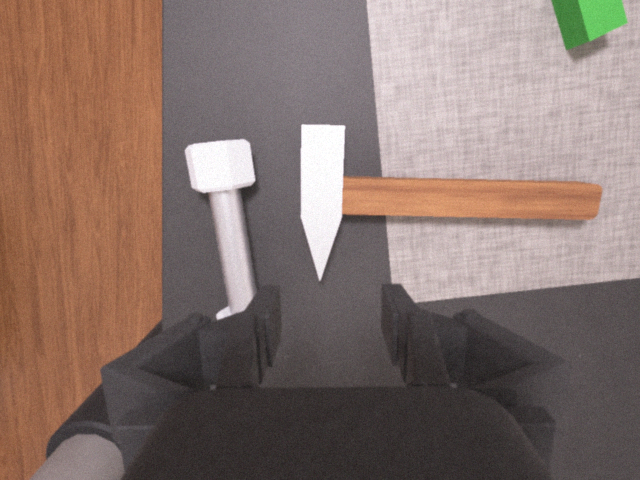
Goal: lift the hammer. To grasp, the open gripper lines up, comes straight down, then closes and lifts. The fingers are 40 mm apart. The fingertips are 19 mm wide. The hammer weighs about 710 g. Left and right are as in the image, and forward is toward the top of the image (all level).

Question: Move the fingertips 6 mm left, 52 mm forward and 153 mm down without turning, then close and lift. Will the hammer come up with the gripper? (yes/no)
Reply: yes

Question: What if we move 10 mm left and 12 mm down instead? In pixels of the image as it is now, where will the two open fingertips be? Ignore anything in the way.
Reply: [260, 295] and [353, 294]

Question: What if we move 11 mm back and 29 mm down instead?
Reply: [288, 304] and [372, 302]

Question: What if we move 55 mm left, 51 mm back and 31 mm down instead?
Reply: [183, 372] and [261, 371]

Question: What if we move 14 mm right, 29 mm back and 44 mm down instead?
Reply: [318, 324] and [394, 323]
